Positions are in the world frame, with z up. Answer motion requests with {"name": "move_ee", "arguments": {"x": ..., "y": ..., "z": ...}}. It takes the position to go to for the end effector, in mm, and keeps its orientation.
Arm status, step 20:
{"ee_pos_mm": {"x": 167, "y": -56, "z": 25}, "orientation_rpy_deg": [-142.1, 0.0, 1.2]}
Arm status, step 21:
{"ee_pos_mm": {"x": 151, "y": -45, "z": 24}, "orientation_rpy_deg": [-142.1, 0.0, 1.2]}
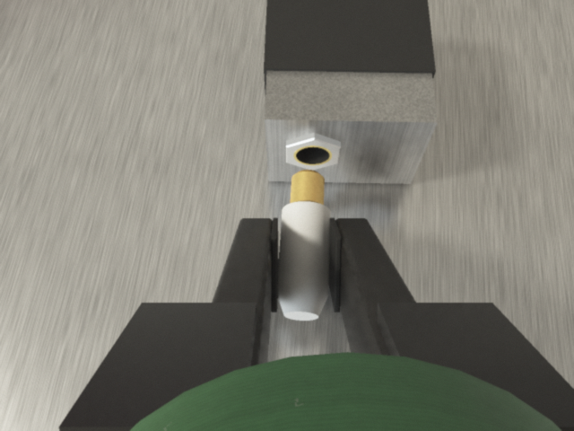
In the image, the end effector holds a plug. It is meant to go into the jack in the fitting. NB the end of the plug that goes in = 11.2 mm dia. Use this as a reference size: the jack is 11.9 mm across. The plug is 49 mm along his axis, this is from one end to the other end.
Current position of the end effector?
{"x": 151, "y": -45, "z": 24}

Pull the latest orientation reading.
[-142.1, 0.0, 1.2]
